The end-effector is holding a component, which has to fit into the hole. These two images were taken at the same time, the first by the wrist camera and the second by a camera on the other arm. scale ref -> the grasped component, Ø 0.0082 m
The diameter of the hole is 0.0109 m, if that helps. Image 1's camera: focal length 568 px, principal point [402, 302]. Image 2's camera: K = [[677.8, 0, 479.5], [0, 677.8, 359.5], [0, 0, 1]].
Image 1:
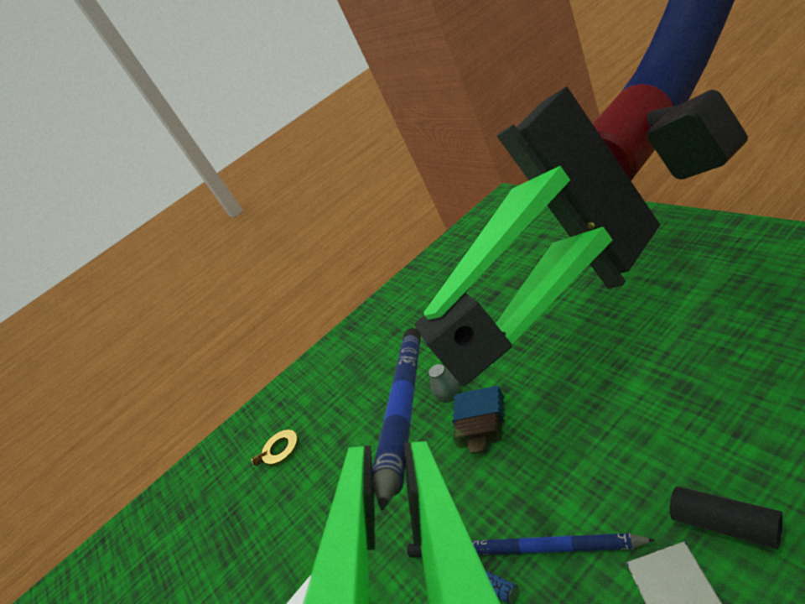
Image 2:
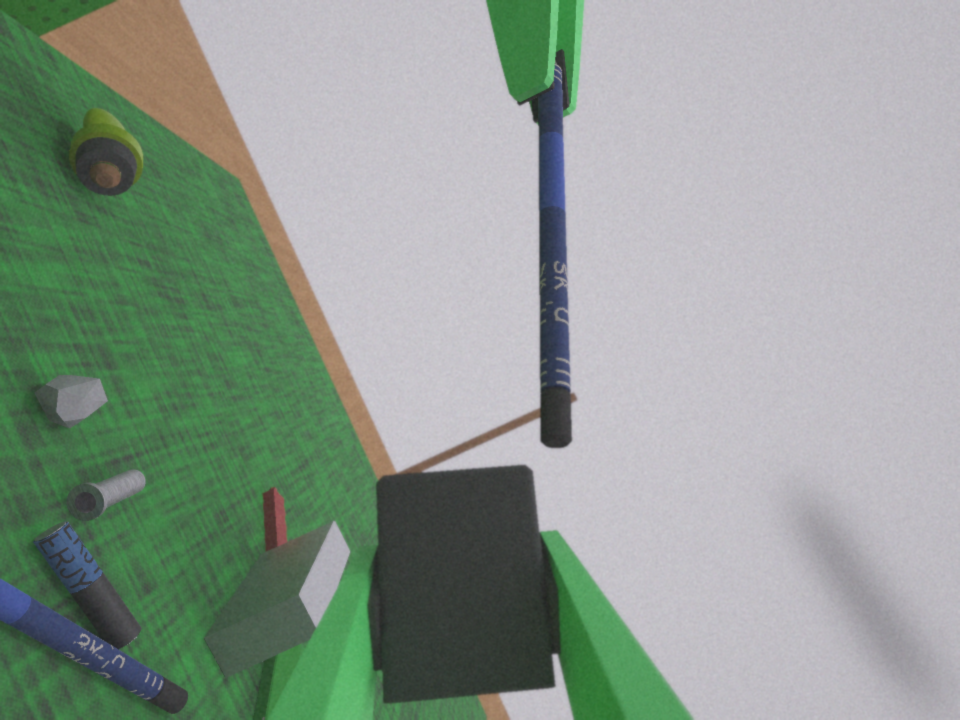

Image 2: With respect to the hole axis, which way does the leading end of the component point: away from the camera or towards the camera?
Towards
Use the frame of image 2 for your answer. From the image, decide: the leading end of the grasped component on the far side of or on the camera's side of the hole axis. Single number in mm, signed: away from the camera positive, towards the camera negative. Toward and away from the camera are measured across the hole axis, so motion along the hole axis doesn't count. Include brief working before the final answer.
Image 2: leading end at [556, 444], hole at [480, 478]
Image 1: leading end at [412, 335], hole at [464, 336]
Let g be the gap along the axis, d the offset away from image 2's camera, and s the offset to the right in image 2
s ≈ 18.6 mm
In image 2 it looks 6.8 mm out along the axis: 0.99 g - 0.14 d + 0.01 s = 6.8
In image 1 it looks -17.9 mm across the axis (right is positive): -0.99 d + 0.16 s = -17.9
Solving: g = 9.7 mm, d = 21.1 mm
Final answer: 21.1
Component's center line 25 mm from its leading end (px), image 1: [409, 350]
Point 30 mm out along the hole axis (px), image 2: [470, 350]
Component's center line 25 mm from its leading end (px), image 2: [554, 357]
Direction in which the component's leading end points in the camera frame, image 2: [-0.03, 0.89, -0.45]
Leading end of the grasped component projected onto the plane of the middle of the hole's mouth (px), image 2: [560, 482]
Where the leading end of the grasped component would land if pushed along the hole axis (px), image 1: [409, 330]
